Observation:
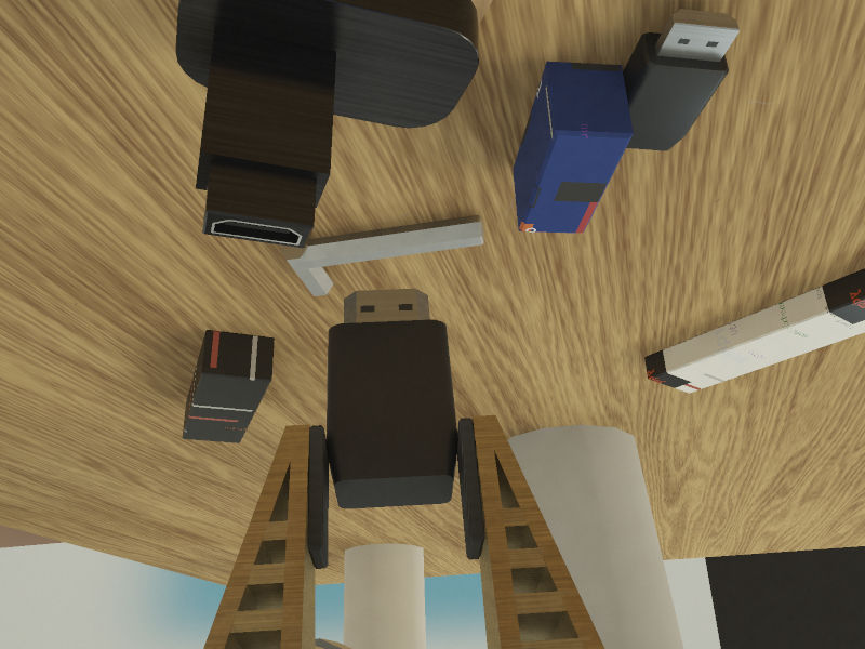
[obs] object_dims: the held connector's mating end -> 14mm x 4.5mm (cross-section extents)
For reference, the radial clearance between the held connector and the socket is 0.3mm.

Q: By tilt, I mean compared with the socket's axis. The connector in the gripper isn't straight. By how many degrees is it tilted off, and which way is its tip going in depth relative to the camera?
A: 19°, tip away from the camera

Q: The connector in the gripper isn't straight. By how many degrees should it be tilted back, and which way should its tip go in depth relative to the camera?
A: 19°, tip toward the camera

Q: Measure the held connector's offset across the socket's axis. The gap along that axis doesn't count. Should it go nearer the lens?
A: No

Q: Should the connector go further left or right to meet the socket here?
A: left

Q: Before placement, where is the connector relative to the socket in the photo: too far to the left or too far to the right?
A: It's too far to the right.

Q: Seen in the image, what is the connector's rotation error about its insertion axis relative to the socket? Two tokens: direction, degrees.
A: anticlockwise 17

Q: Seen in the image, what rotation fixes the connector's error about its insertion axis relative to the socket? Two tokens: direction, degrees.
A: clockwise 17
